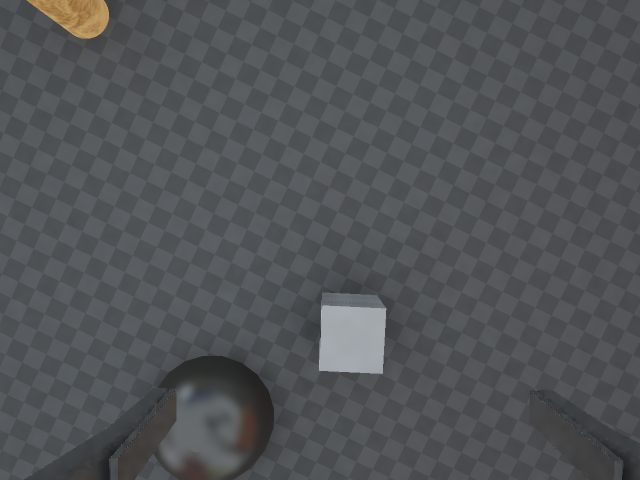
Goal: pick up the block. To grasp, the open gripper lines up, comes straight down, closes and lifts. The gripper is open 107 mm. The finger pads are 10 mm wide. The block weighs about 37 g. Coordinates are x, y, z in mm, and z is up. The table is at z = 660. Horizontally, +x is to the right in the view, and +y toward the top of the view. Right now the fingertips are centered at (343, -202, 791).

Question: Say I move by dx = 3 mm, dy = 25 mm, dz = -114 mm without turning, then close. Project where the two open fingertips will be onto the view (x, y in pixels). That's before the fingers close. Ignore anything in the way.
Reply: (245, 276) and (443, 277)

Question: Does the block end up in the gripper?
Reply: No
